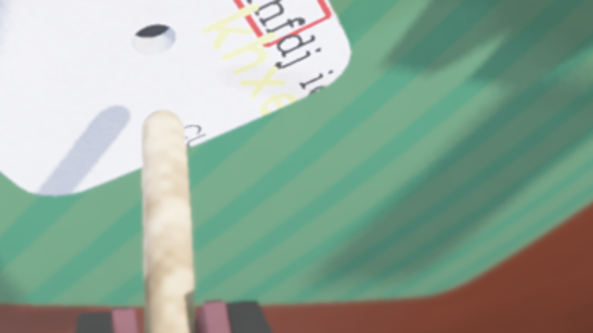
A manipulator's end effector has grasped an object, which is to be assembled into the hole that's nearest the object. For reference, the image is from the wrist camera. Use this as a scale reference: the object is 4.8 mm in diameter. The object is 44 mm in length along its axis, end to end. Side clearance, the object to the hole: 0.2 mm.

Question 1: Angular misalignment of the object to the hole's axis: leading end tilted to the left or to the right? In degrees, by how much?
6° right
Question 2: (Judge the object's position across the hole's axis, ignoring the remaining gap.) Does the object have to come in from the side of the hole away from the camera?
Yes
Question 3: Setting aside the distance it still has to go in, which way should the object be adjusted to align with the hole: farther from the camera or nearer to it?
Nearer
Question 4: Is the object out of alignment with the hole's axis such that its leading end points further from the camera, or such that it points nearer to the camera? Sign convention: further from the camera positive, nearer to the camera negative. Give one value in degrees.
2
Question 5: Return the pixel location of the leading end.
[161, 114]
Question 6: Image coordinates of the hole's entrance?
[154, 39]
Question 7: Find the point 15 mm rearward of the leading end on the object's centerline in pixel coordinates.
[167, 232]
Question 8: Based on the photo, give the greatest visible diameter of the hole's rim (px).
46
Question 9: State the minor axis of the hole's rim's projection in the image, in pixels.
30
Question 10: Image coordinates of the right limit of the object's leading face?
[171, 113]
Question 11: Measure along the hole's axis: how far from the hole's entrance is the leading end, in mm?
7.9 mm
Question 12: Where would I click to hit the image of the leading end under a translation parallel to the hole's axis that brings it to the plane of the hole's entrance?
[151, 60]
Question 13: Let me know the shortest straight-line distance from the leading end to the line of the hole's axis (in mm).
3.5
